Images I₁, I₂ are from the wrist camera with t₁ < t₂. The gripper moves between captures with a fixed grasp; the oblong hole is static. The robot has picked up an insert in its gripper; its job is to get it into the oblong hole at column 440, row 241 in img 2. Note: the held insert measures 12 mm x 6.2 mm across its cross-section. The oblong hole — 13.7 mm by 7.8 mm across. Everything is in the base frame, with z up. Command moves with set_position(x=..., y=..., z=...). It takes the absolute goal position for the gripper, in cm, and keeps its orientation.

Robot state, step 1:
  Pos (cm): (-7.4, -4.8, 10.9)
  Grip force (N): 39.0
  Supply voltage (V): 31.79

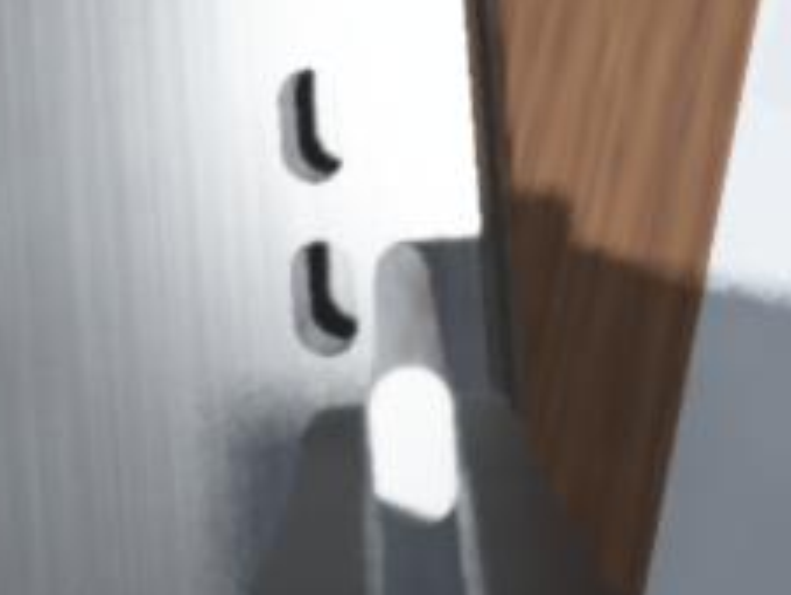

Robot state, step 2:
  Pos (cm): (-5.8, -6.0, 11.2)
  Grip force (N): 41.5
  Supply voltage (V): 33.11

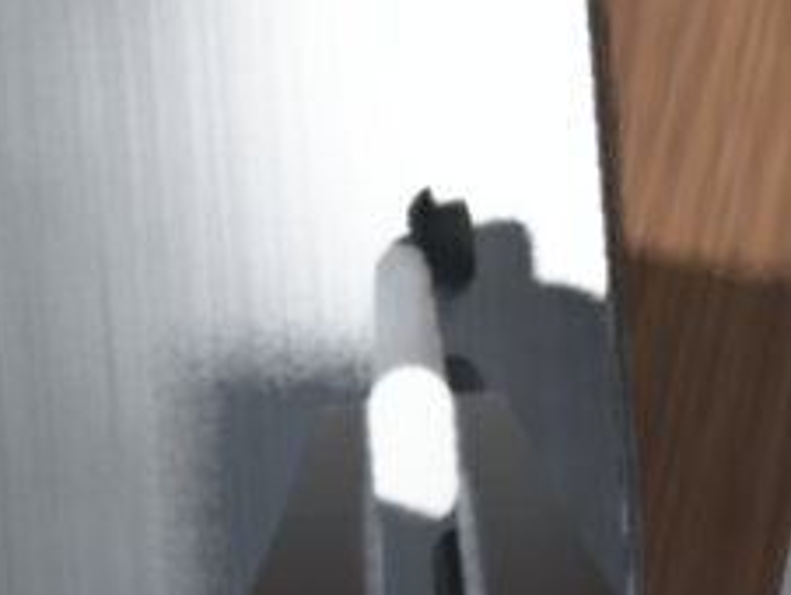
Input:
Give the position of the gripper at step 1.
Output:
(-7.4, -4.8, 10.9)
